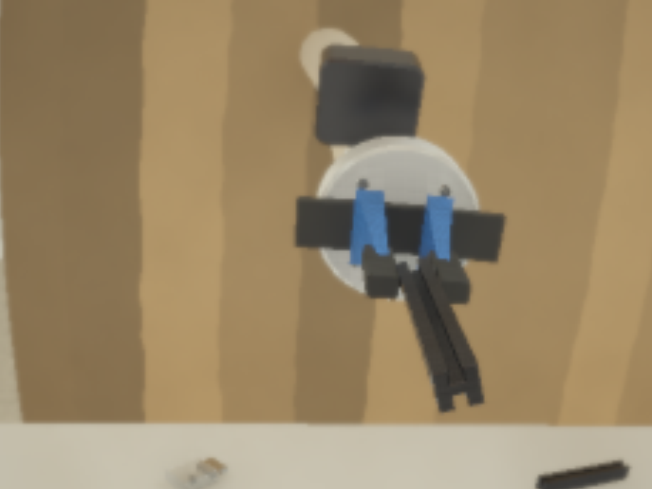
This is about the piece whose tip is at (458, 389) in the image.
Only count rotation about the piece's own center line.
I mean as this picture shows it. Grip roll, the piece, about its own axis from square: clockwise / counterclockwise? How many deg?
19° counterclockwise
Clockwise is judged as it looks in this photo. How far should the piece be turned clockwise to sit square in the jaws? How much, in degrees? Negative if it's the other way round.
19
